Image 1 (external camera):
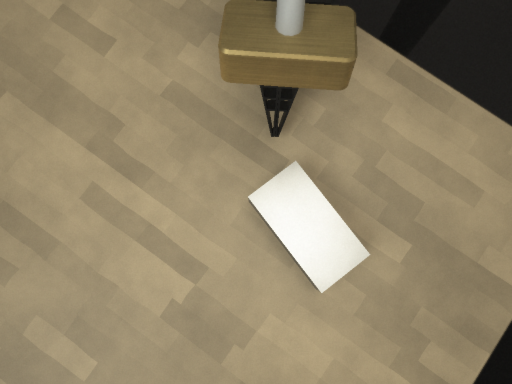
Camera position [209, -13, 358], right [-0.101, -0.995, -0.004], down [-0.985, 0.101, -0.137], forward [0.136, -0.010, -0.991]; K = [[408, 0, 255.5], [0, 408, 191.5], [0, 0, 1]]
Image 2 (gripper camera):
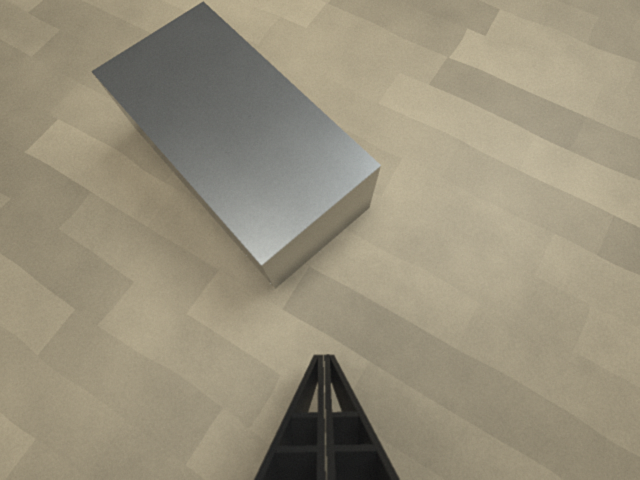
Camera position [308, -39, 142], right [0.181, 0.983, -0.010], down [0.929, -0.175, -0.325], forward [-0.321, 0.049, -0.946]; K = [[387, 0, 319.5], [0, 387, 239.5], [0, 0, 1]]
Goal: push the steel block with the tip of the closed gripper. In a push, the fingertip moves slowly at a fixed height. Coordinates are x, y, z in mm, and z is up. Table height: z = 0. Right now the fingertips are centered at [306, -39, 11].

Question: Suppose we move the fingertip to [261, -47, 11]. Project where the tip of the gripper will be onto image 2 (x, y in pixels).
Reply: [277, 239]

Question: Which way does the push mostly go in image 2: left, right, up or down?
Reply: up

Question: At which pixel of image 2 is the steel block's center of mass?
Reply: [239, 144]

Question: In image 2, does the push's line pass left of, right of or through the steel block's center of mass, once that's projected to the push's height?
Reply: Through it

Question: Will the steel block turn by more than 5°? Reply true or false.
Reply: false

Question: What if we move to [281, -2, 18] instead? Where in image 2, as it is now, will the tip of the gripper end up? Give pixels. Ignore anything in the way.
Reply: [417, 265]

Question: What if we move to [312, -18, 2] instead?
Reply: [385, 371]
